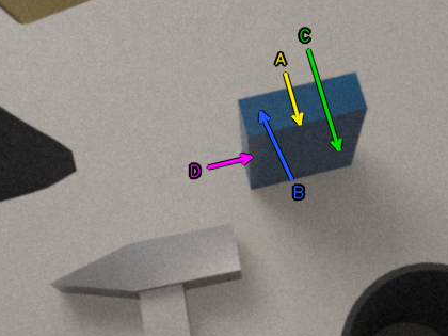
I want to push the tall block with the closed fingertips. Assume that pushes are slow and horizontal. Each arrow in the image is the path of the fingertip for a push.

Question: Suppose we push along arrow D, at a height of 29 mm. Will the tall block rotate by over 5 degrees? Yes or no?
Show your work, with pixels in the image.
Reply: The push goes from (208, 167) to (250, 157).
In the image, it goes mostly right.
The center of mass is at (299, 135). Projected to the push's height, it's at (298, 145).
The push's line passes through the center of mass.
Pushing right, through the center of mass, slides it with almost no turn.
Answer: No
